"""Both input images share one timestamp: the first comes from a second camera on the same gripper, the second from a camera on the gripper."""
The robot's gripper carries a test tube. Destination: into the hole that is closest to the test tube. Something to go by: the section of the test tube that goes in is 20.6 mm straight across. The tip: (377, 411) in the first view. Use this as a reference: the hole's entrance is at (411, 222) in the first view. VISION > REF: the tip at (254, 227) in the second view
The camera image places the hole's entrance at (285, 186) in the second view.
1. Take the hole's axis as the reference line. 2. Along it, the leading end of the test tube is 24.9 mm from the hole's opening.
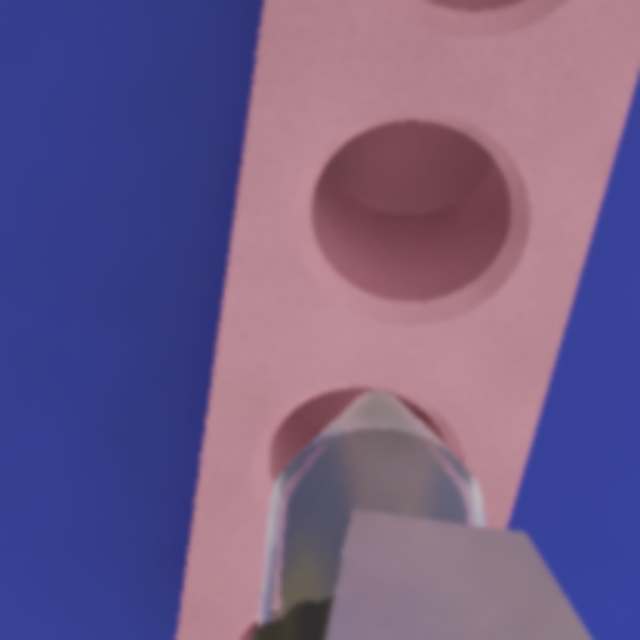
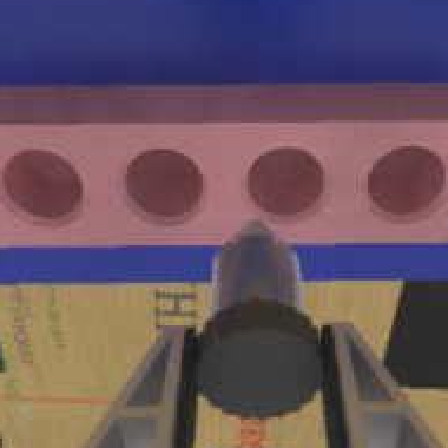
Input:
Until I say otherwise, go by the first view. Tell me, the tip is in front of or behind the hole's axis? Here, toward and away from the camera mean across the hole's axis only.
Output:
behind
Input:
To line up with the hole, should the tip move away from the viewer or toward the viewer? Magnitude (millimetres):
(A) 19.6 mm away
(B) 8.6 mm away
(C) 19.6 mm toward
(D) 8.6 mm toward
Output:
D
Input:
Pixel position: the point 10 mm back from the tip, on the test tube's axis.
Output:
(376, 466)
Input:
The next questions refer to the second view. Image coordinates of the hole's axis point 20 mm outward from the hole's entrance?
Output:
(289, 224)
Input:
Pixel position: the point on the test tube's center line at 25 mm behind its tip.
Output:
(256, 287)
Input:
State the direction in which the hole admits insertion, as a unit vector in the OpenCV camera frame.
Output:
[-0.01, -0.64, 0.76]
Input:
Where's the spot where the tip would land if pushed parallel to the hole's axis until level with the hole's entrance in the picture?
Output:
(253, 179)
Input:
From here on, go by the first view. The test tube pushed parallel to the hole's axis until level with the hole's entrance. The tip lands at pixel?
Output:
(376, 290)
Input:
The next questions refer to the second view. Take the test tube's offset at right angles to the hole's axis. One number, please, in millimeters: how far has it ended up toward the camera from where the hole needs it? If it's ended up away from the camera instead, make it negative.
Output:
+2.7 mm
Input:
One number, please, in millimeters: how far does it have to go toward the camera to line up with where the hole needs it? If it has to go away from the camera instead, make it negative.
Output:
-2.7 mm
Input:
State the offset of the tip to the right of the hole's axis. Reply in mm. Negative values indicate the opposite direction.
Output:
-9.2
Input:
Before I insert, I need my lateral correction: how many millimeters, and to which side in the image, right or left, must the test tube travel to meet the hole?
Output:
9.2 mm, right
